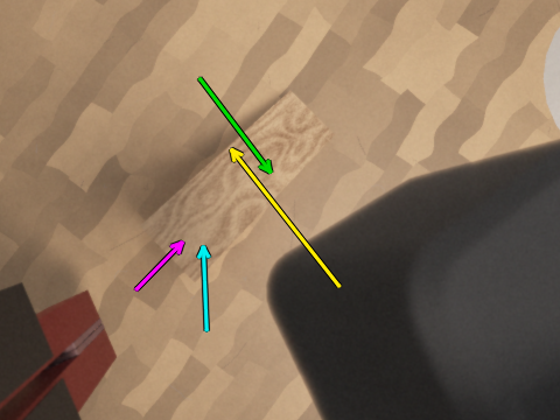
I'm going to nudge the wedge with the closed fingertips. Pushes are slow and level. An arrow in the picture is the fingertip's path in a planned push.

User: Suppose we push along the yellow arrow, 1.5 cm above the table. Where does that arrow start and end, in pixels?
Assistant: From [339, 285] to [232, 150]

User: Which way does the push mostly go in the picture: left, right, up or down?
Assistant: up

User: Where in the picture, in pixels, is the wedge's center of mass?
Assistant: [226, 197]

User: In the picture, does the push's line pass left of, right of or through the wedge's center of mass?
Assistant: Right of it

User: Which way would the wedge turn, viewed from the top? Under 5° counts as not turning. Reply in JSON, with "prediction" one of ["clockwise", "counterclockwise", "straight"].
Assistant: {"prediction": "counterclockwise"}
